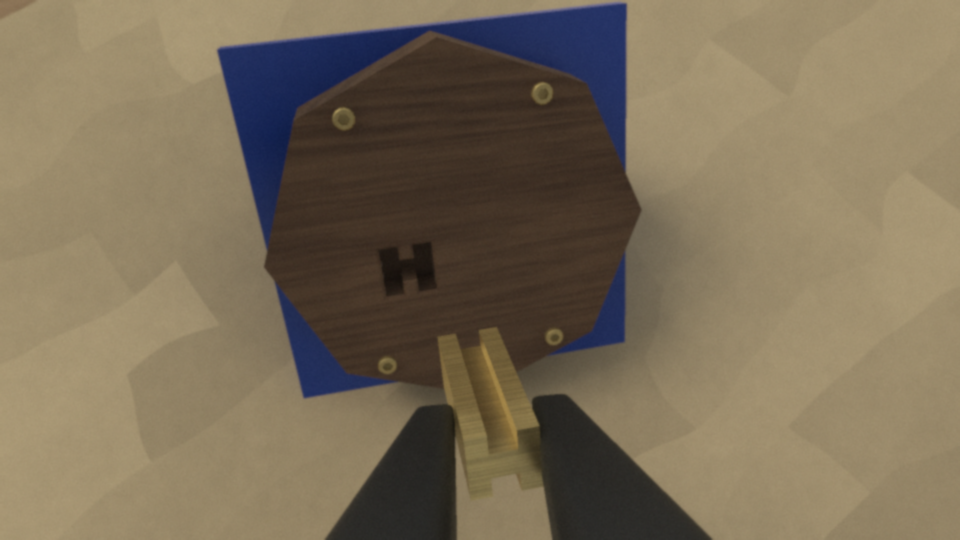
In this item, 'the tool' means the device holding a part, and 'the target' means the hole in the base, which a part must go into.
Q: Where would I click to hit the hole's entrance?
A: x=408, y=270

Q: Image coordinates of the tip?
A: x=470, y=357

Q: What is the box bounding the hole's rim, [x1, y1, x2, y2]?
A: [379, 244, 437, 296]

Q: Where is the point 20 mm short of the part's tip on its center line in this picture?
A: x=488, y=414

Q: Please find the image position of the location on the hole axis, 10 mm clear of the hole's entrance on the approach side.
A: x=412, y=288

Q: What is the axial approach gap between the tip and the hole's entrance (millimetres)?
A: 39

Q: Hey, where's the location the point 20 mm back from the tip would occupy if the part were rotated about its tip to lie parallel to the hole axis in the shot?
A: x=488, y=418

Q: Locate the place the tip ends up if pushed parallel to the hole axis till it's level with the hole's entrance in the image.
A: x=445, y=276

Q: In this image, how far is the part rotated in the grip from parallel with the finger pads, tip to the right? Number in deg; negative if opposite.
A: -8

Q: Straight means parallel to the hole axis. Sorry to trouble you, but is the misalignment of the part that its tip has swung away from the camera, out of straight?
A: Yes

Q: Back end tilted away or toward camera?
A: toward

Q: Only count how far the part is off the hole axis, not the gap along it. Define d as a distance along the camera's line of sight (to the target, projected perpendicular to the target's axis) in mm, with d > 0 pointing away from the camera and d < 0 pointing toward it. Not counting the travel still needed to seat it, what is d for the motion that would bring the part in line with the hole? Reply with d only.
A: -4

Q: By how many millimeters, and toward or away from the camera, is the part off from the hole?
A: 4 mm away from the camera.

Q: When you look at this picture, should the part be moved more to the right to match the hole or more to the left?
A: left

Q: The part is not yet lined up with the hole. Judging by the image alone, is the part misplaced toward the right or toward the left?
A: Toward the right
